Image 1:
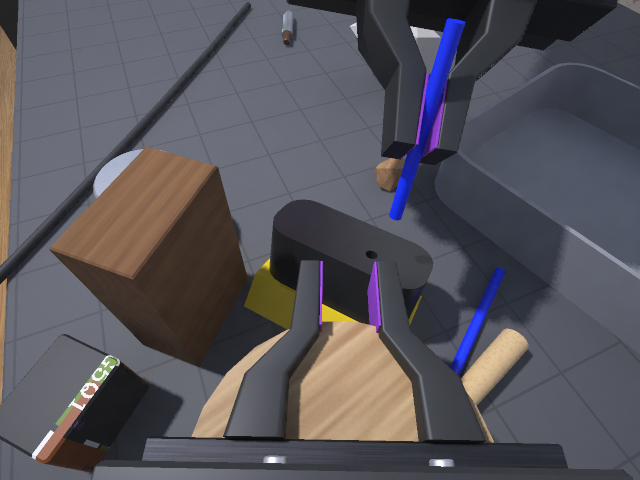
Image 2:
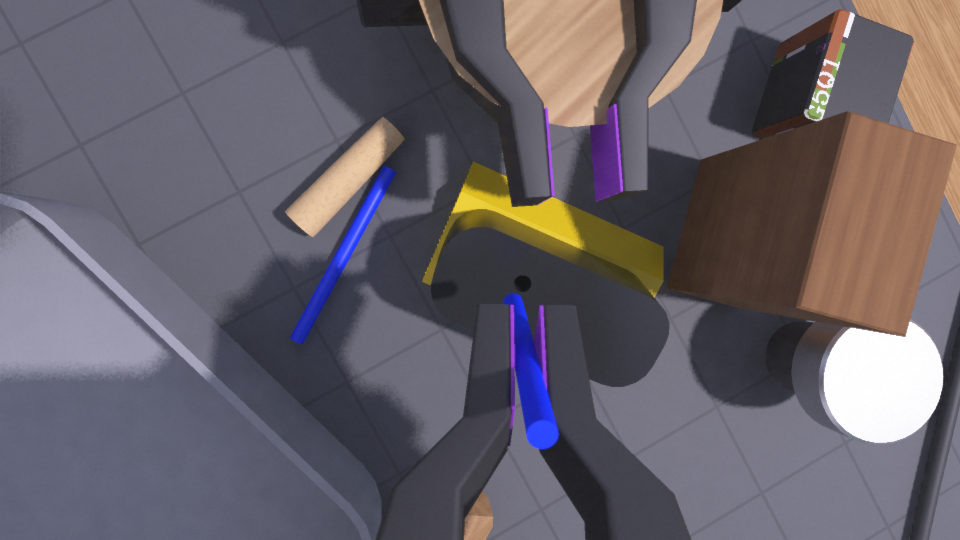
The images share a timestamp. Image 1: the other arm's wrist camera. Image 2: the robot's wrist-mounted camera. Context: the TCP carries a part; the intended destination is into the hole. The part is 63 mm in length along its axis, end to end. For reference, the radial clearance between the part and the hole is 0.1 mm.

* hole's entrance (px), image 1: x=371, y=254
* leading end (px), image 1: x=395, y=216
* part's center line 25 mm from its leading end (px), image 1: x=414, y=154
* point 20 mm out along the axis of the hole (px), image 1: x=384, y=215
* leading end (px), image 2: x=512, y=302
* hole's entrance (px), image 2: x=522, y=283
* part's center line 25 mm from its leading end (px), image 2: x=521, y=340
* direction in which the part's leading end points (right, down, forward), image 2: [-0.02, -0.26, 0.97]
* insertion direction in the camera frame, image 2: [0.01, -0.27, 0.96]
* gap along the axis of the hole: 21 mm
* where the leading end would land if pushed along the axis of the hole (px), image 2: x=509, y=277
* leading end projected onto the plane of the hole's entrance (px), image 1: x=380, y=259

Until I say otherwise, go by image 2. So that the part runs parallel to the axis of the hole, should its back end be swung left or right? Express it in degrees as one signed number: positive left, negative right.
+2

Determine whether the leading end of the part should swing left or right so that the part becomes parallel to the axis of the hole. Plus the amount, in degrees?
2 deg right

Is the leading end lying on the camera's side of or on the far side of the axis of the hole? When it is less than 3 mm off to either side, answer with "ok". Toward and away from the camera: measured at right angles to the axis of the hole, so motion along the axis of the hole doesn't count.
ok

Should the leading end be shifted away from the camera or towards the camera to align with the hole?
away

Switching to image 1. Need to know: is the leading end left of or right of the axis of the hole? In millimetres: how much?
4 mm right
